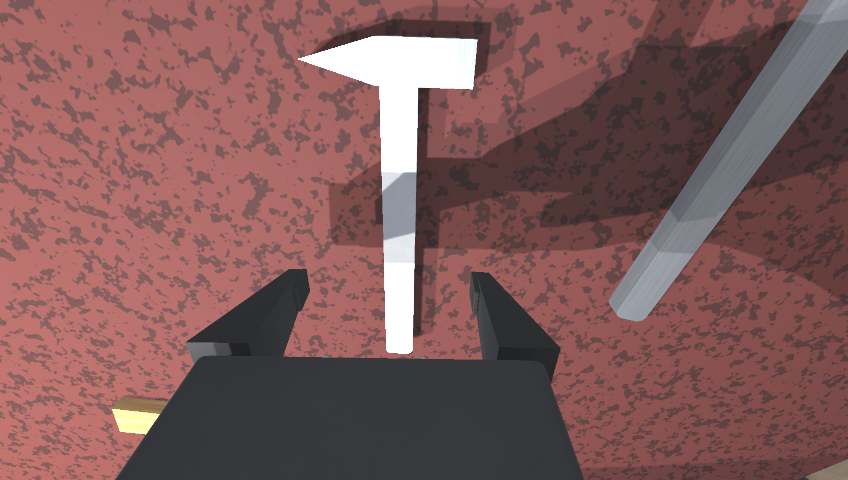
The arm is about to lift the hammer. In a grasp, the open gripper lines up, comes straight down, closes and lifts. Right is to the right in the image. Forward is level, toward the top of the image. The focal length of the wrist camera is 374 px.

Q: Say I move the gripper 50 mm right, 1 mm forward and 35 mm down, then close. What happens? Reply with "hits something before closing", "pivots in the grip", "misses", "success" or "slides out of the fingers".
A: hits something before closing
